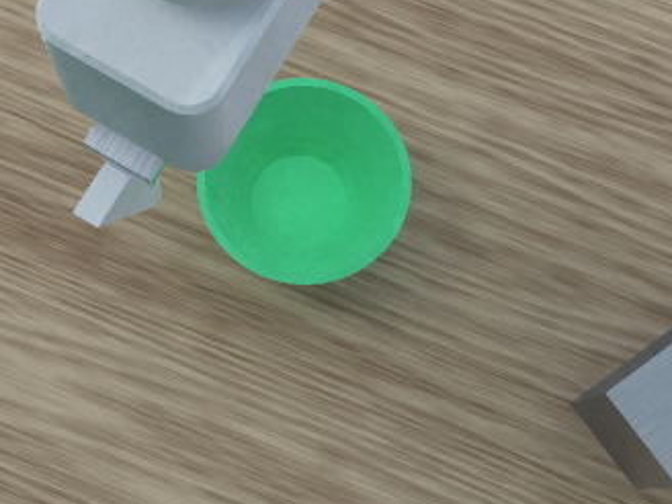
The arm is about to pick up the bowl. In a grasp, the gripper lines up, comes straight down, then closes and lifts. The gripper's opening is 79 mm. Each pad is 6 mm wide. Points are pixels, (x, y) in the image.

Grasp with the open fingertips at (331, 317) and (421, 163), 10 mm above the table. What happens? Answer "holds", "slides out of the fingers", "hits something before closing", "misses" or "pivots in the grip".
slides out of the fingers
